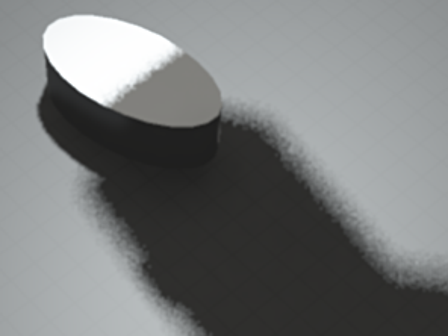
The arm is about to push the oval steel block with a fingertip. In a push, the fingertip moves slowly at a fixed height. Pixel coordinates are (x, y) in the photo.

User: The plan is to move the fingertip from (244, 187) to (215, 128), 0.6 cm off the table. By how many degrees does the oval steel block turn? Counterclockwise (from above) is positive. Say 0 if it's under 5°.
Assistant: 13
